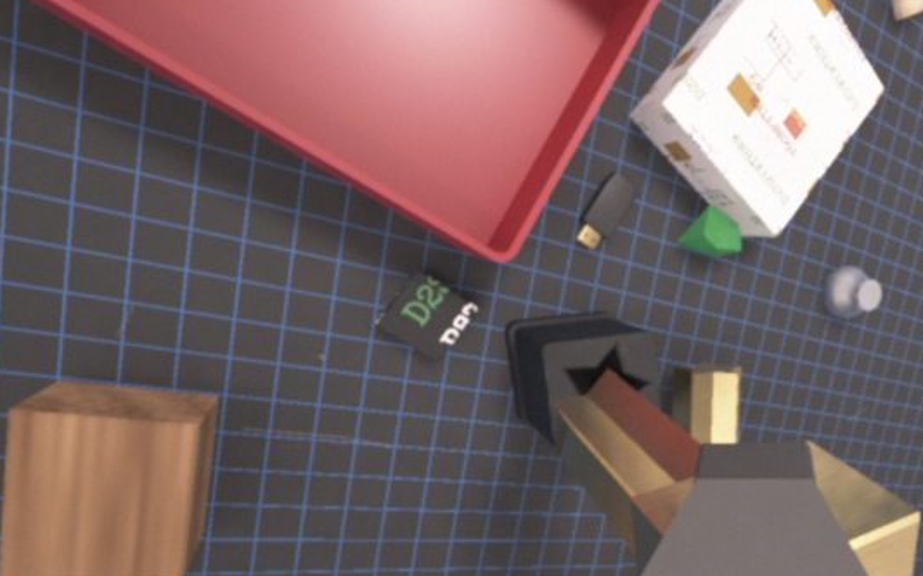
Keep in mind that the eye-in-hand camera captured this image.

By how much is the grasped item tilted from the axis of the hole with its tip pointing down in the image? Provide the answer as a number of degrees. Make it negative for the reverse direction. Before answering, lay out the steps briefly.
Tip at (597,418)
50 mm back along its center line: (668,490)
If it were straight, that would be at (665,468)
The difference has a component of 22.9 px down in the image
At about 3.73 px/mm, that's 22.9 / 3.73 = 6.1 mm
Its tail end leans asin(6.1 / 50) = 7° that way, so its tip points up in the image
=> -7

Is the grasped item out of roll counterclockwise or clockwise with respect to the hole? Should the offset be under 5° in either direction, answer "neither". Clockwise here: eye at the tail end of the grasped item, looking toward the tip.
neither
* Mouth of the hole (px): (606,391)
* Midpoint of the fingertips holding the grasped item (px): (755,569)
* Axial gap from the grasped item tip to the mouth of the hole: 30.6 mm
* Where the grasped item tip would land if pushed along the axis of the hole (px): (568,397)
